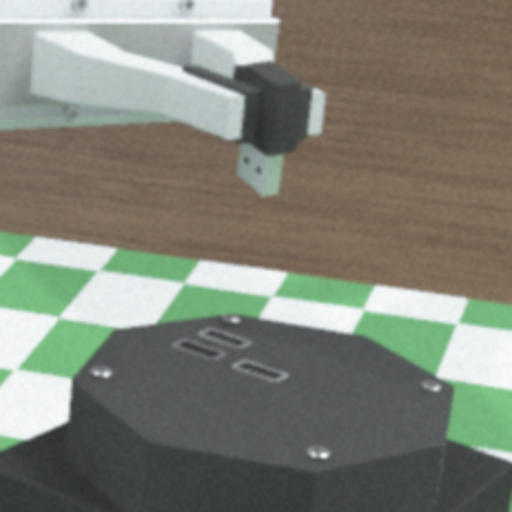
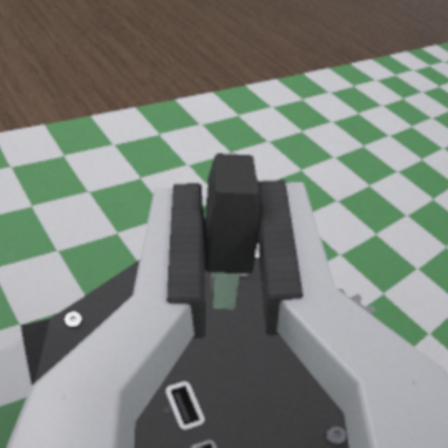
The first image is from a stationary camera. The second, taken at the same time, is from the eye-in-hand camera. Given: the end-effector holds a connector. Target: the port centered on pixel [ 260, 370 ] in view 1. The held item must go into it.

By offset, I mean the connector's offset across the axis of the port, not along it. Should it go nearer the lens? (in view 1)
No
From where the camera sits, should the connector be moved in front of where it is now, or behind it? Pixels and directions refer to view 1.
behind
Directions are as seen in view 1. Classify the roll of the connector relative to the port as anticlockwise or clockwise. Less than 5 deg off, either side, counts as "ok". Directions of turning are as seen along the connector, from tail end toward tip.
Clockwise
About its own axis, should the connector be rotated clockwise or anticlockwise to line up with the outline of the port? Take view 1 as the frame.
Anticlockwise
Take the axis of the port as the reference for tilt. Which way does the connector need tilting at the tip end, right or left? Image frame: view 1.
Right
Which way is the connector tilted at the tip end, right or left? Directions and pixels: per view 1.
Left
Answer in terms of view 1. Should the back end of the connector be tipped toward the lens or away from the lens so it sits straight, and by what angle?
Away from the lens, 13°
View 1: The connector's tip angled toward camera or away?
away
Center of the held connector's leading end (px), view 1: (257, 184)
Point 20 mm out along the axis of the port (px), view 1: (268, 299)
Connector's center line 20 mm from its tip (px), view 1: (267, 111)
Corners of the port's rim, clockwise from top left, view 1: (235, 366), (245, 361), (284, 375), (274, 380)
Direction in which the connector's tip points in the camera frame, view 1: [-0.15, 0.87, 0.46]
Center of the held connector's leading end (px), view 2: (222, 289)
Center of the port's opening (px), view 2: (184, 405)
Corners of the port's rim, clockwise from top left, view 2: (169, 389), (185, 384), (201, 420), (183, 426)
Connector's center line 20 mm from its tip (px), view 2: (230, 216)
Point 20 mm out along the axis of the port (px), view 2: (178, 376)
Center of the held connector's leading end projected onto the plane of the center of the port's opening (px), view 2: (227, 388)
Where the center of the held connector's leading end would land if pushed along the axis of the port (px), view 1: (234, 384)
